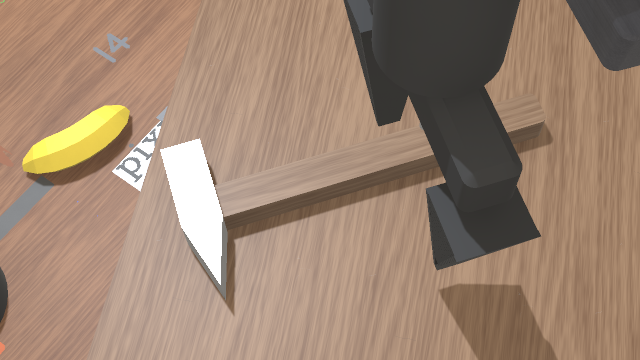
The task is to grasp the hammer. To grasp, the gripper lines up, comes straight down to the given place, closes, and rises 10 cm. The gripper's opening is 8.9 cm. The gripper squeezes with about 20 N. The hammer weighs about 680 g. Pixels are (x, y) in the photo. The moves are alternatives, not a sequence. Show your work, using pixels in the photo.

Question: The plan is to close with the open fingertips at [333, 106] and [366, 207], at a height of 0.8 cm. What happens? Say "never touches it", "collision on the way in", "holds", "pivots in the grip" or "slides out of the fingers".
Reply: Way in: clear.
The fingers overlap it by 1.4 cm from their tips.
Width at the pads: 2.8 cm
Once gripped, the pads press on it about 10° from head-on.
Weight: about 680 g
Center of mass: [222, 201], 9.8 cm horizontally from the middle of where it's gripped
That's more twist than the pads can resist.
Answer: pivots in the grip

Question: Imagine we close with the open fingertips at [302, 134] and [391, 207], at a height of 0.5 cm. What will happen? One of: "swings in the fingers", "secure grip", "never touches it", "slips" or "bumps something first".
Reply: Way in: clear.
The fingers overlap it by 1.7 cm from their tips.
Width at the pads: 3.7 cm
Once gripped, the pads press on it about 25° from head-on.
Weight: about 680 g
Center of mass: [222, 201], 9.6 cm horizontally from the middle of where it's gripped
That's more twist than the pads can resist.
Answer: swings in the fingers
